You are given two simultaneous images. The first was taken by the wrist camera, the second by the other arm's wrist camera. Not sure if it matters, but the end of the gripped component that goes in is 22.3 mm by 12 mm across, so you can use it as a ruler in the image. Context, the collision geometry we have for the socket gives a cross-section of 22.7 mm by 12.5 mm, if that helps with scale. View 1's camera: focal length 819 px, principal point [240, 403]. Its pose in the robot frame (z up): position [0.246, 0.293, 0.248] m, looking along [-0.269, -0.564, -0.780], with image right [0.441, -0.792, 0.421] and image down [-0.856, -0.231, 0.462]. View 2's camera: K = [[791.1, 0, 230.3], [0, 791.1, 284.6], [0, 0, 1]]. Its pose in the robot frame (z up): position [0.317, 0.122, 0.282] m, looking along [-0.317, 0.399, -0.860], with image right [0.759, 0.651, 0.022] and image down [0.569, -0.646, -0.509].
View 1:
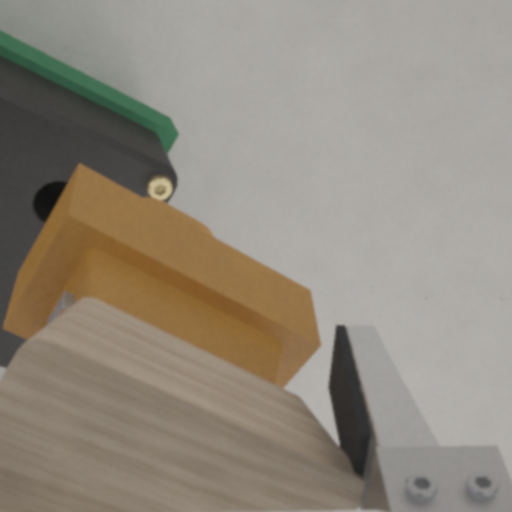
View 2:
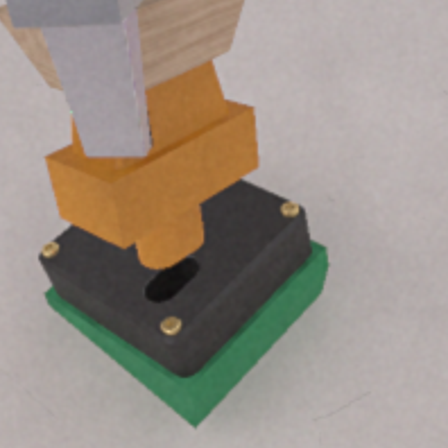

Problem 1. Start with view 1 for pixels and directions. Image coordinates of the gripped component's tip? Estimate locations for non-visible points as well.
[168, 231]

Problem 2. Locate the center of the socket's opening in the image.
[77, 212]

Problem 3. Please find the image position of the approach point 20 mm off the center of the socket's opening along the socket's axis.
[90, 256]

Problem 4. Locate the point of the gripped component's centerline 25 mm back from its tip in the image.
[166, 295]

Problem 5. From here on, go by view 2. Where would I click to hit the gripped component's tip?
[172, 250]

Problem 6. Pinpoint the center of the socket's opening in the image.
[171, 278]

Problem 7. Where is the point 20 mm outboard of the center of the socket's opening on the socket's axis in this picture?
[157, 238]

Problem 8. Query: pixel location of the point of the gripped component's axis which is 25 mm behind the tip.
[160, 176]

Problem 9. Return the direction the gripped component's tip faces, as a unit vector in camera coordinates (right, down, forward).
[0.10, 0.81, 0.58]

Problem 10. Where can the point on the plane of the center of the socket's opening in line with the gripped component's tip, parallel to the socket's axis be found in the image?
[196, 316]

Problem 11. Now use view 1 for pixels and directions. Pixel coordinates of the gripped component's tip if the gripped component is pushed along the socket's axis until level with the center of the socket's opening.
[139, 161]

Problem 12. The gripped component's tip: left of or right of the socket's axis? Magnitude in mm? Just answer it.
Right, 18.9 mm

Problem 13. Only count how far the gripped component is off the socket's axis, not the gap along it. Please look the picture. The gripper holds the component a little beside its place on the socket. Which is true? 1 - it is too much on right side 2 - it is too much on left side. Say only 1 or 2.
1

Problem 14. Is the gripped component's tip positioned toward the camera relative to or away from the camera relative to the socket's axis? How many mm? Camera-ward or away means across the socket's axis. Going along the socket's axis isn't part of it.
Toward, 8.0 mm

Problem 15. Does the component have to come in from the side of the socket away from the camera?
No

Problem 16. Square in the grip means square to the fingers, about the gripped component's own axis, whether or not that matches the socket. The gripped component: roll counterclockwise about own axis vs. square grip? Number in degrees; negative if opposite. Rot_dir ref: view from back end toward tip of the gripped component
-32

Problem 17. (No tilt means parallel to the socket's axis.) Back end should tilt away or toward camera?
away

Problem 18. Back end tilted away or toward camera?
toward

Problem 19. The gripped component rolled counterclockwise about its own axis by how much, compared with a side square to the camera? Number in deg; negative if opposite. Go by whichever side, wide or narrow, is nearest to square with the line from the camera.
-28
